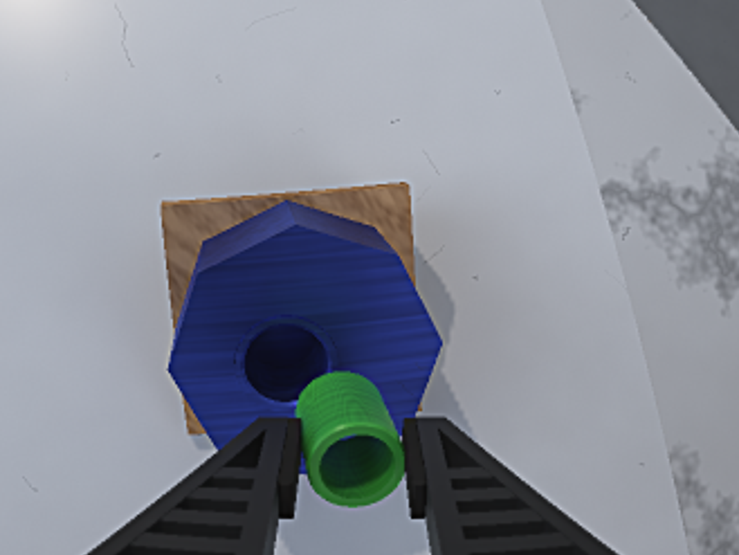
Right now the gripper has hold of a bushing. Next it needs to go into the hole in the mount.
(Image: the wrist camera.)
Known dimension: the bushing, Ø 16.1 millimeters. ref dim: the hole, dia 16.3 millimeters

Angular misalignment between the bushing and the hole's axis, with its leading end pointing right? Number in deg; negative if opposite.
0.2
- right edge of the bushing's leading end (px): (382, 400)
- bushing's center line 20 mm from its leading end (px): (355, 462)
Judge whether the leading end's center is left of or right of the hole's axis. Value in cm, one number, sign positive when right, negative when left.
0.75
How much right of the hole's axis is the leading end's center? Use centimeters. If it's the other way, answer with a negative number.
0.75
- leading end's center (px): (339, 411)
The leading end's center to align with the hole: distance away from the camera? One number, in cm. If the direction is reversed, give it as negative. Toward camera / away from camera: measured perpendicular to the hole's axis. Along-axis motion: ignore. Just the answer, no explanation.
-0.68
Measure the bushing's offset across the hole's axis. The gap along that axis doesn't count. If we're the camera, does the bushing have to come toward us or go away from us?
toward us
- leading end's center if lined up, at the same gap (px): (290, 388)
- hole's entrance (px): (286, 365)
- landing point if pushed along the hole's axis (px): (332, 387)
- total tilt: 0.2°
